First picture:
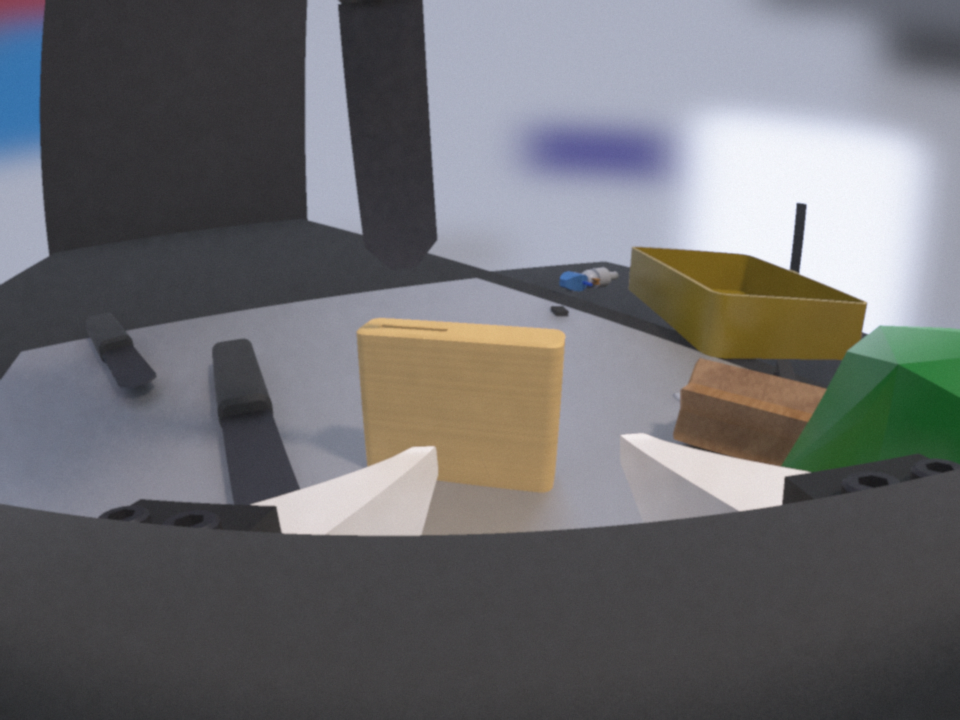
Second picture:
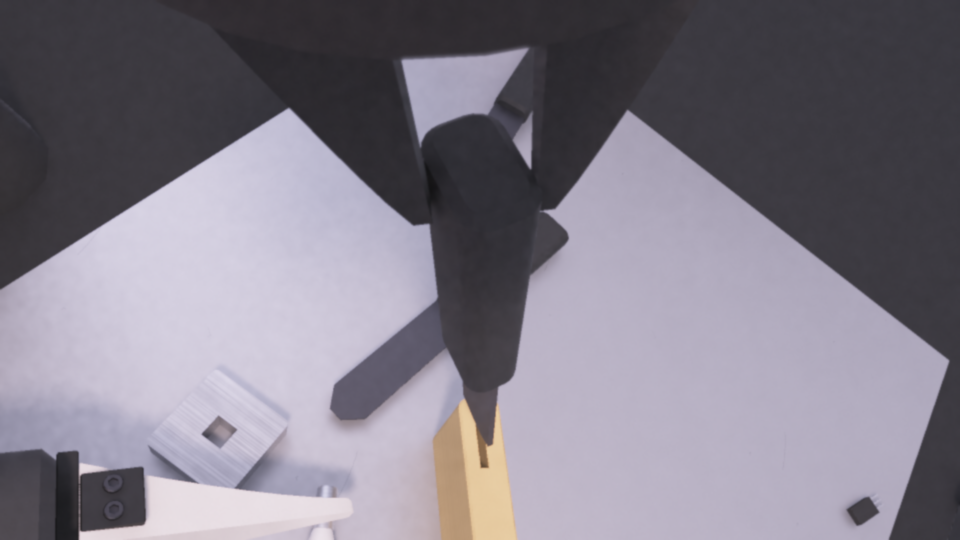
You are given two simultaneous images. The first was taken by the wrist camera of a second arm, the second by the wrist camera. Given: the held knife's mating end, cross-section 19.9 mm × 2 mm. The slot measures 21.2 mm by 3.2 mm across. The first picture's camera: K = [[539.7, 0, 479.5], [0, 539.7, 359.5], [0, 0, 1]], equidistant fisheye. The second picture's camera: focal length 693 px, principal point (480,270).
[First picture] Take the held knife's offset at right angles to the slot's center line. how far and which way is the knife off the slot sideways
2 mm left
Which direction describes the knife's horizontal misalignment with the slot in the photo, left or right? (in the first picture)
Left
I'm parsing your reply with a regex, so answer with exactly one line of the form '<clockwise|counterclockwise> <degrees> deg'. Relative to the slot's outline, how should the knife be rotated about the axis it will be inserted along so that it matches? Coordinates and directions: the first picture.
clockwise 18 deg
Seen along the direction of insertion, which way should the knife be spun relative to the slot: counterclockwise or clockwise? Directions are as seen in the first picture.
It should be spun clockwise.
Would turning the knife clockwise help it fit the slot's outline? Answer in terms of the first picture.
Yes.
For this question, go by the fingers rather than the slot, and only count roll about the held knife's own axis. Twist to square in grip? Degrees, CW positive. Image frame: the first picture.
+19°
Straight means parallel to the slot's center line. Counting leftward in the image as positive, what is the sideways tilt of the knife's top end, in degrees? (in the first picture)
4°
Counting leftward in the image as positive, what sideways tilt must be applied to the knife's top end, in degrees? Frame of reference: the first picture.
-4°
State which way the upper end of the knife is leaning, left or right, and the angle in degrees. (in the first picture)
Left, 4 degrees
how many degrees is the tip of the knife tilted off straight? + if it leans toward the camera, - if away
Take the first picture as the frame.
-15°
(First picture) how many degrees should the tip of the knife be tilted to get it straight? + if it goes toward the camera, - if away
+15°
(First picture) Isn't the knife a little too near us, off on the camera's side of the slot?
Yes
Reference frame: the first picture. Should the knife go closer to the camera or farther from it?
Farther
